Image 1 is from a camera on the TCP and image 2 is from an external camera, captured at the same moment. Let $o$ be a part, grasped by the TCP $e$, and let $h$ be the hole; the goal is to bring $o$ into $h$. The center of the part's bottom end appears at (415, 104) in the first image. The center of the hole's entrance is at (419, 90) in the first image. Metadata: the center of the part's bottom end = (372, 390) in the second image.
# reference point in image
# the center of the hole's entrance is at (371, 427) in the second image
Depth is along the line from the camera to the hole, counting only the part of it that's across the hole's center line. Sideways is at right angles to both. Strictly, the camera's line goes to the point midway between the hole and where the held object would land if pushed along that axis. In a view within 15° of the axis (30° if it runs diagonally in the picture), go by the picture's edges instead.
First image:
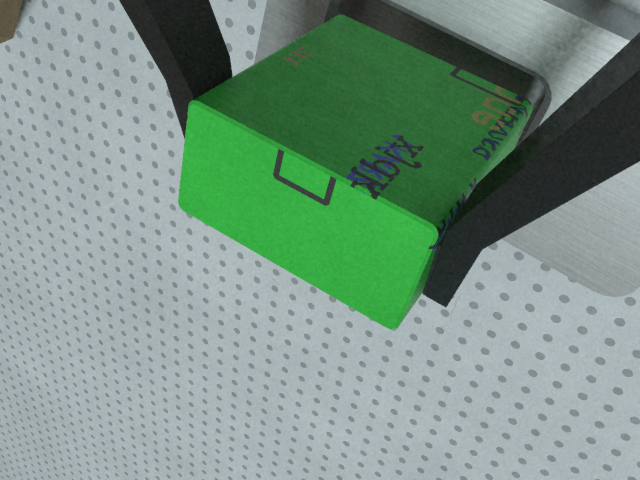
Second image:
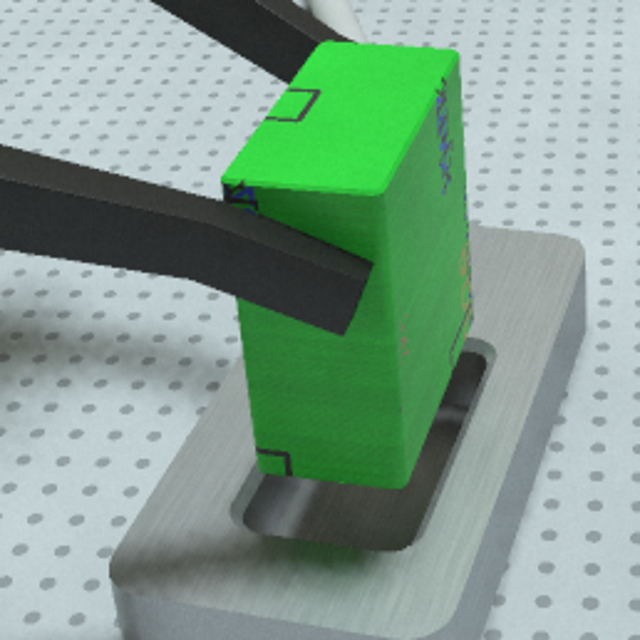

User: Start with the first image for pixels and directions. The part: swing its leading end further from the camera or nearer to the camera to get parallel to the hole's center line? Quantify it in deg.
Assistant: nearer, 0.3°
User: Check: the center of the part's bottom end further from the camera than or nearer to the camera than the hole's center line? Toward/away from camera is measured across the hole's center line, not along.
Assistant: nearer
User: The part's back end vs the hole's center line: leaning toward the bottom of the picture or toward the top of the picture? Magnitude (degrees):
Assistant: down, 0.9°
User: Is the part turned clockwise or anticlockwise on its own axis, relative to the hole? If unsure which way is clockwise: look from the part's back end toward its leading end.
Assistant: anticlockwise
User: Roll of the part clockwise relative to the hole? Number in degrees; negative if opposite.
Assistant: -1.9
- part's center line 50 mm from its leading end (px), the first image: (316, 196)
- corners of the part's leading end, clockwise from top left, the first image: (339, 14), (533, 103), (490, 191), (316, 104)
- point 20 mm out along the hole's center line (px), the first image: (385, 119)
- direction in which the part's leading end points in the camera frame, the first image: [0.49, -0.50, 0.72]
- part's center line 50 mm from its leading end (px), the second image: (351, 154)
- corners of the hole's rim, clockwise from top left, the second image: (341, 327), (491, 346), (406, 547), (233, 520)
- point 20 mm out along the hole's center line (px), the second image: (362, 339)
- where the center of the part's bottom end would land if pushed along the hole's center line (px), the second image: (375, 419)
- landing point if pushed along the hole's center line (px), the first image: (426, 94)
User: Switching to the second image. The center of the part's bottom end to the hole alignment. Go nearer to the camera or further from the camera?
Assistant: nearer
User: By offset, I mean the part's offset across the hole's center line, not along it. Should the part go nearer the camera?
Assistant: Yes
